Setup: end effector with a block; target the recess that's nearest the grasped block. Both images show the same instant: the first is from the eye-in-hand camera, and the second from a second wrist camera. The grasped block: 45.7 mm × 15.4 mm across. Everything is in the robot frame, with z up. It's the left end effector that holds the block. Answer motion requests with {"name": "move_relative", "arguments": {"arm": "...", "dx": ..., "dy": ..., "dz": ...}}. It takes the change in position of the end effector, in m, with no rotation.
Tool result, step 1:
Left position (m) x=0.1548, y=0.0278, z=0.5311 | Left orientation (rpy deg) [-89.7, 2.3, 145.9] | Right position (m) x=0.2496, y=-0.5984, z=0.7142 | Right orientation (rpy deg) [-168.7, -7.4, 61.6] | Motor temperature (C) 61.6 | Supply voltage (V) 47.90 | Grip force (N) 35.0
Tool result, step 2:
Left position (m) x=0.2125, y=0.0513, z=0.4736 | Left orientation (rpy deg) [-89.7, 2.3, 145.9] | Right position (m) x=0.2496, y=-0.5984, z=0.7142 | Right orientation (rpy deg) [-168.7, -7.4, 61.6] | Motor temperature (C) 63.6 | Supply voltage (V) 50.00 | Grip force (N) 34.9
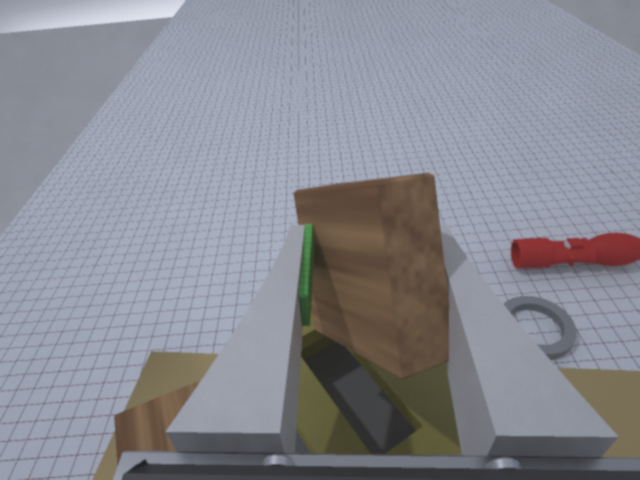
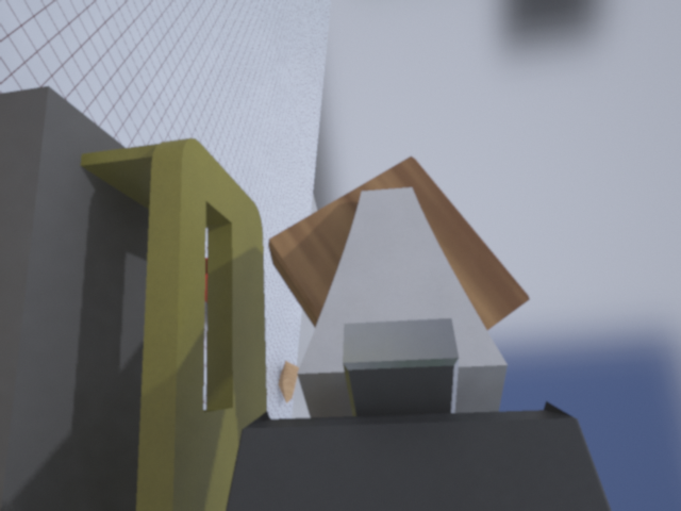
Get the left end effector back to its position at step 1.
{"name": "move_relative", "arguments": {"arm": "left", "dx": -0.0577, "dy": -0.0235, "dz": 0.0575}}
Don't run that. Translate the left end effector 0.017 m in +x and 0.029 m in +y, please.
{"name": "move_relative", "arguments": {"arm": "left", "dx": 0.0170, "dy": 0.0290, "dz": 0.0000}}
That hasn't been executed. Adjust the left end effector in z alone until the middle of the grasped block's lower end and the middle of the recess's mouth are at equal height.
{"name": "move_relative", "arguments": {"arm": "left", "dx": 0.0000, "dy": 0.0000, "dz": -0.0227}}
